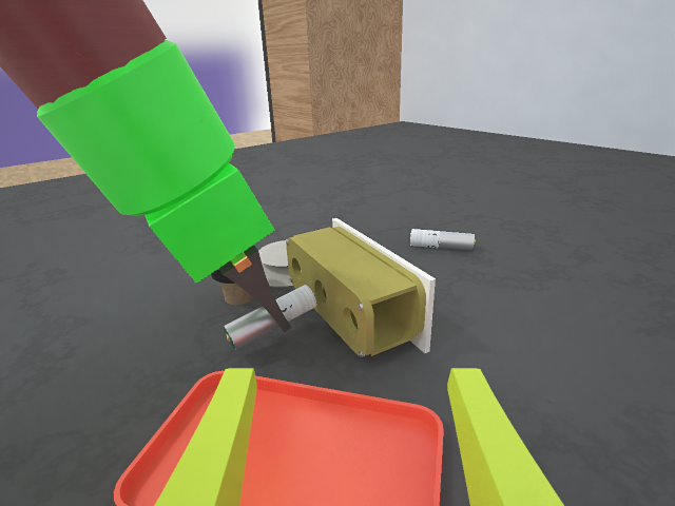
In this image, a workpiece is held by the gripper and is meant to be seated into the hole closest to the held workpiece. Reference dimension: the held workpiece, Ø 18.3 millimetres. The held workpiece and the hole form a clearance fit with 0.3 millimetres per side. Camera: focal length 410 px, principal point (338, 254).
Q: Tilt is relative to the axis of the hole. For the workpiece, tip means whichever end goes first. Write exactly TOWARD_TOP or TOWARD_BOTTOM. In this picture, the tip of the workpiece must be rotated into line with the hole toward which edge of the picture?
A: TOWARD_BOTTOM
